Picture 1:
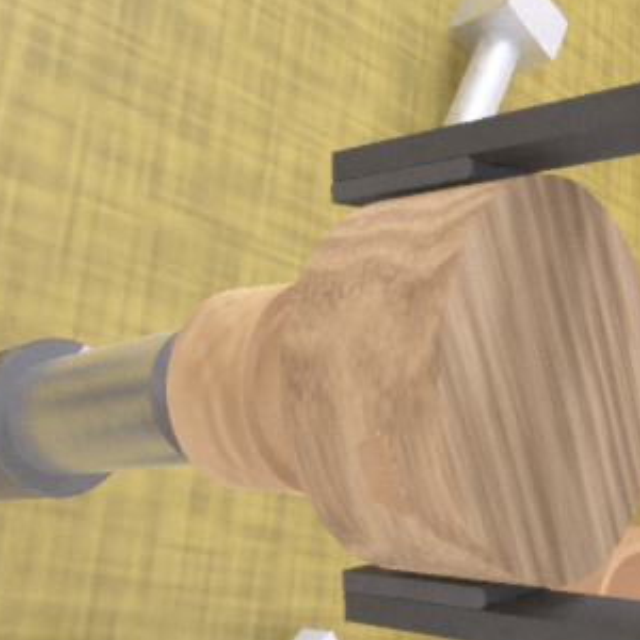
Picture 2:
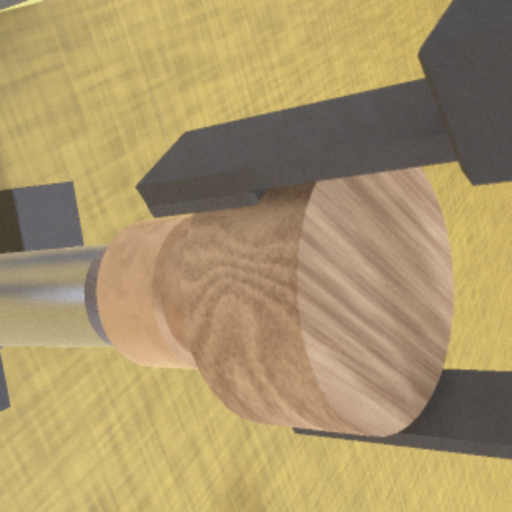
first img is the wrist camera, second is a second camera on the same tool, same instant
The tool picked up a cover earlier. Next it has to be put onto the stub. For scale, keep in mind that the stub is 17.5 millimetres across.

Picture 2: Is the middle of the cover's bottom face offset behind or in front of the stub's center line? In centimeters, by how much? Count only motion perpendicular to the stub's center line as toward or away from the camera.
0.0 cm
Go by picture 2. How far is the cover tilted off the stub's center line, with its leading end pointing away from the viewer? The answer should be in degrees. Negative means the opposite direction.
7
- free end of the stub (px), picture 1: (210, 393)
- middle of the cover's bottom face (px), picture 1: (244, 389)
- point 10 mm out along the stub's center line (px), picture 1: (259, 385)
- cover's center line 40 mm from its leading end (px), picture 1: (532, 381)
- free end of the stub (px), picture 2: (121, 295)
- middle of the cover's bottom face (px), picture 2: (153, 293)
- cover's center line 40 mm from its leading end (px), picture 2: (363, 286)
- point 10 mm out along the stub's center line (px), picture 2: (167, 293)
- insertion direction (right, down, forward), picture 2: [-0.83, 0.03, 0.56]
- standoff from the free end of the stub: 0.7 cm
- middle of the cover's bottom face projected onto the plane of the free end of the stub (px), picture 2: (120, 294)
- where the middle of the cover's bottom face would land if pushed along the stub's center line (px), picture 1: (211, 394)
